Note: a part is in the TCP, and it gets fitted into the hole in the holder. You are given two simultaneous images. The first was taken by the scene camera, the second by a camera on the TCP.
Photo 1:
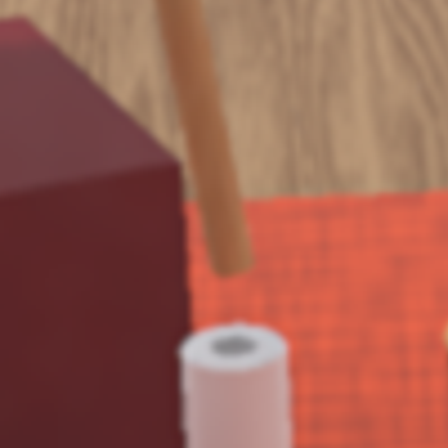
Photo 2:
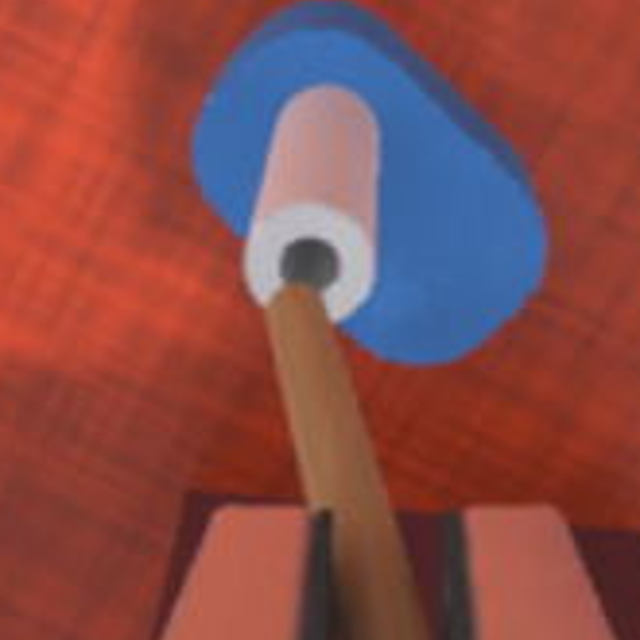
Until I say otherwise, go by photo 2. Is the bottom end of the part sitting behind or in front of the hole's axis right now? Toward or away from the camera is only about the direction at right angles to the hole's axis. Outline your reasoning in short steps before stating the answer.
Photo 2: tip at [295, 311], hole at [309, 266]
Photo 1: tip at [232, 266], hole at [234, 345]
Let g be the gap along the axis, d the offset away from photo 2's camera, and s the offset to the right in photo 2
s ≈ -0.6 mm
In photo 2 it looks 3.9 mm out along the axis: 0.33 g + 0.94 d + 0.01 s = 3.9
In photo 1 it looks 8.7 mm out along the axis: 0.92 g + 0.39 d - 0.12 s = 8.7
Solving: g = 8.9 mm, d = 1.0 mm
=> Behind
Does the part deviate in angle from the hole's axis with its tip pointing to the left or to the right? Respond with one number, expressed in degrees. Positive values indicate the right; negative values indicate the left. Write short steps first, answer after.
Tip at [295, 311]
50 mm back along its center line: [378, 611]
If it were straight, that would be at [253, 611]
The difference has a component of 123.8 px to the right
At about 17.33 px/mm, that's 123.8 / 17.33 = 7.1 mm
Its back end leans asin(7.1 / 50) = 8° that way, so its tip points to the left
=> -8
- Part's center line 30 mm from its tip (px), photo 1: [182, 22]
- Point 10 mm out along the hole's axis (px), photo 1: [229, 262]
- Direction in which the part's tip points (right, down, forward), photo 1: [0.17, 0.93, 0.33]
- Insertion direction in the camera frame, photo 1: [0.05, 0.96, 0.27]
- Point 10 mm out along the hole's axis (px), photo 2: [304, 305]
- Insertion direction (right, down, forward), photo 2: [0.00, -0.26, 0.97]
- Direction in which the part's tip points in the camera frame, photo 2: [-0.14, -0.26, 0.96]
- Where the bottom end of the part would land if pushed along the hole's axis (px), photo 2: [301, 275]
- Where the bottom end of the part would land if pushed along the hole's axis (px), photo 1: [236, 341]
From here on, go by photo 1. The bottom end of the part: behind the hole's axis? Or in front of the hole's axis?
Behind
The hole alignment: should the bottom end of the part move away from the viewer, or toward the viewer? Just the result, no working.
Toward
